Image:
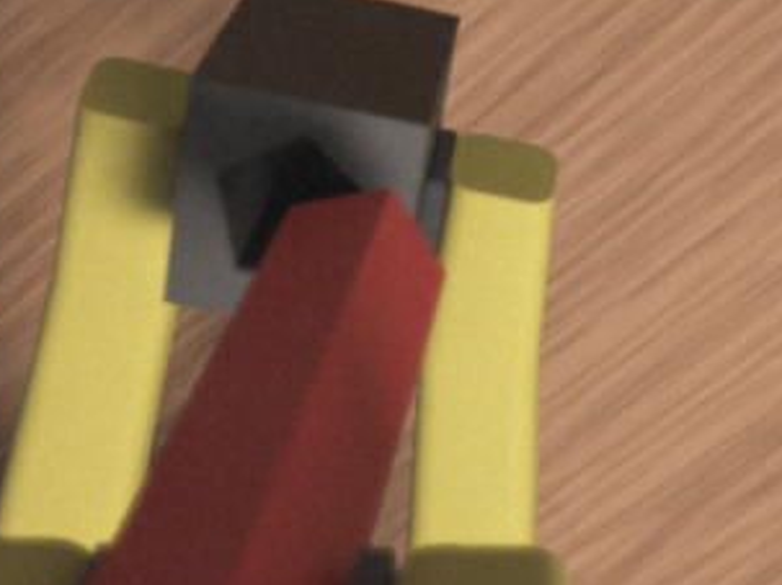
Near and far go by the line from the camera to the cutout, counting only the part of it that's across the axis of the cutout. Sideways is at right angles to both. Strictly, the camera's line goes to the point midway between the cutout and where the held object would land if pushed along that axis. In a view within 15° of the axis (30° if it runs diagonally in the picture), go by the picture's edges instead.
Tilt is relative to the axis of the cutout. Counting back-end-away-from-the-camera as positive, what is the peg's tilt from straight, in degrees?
-2.6 degrees
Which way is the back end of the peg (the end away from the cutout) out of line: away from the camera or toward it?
Toward it
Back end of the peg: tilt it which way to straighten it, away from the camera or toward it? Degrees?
Away from the camera, 2.6°
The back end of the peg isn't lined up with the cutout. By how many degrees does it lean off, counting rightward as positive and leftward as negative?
-1.6°
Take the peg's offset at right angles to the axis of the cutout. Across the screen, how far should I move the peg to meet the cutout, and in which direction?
6 mm to the left
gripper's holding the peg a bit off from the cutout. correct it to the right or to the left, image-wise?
to the left
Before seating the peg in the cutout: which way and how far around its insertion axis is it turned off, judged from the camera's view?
clockwise 12.3°
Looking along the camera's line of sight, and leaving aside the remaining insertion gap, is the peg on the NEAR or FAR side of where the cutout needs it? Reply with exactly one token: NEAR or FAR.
NEAR
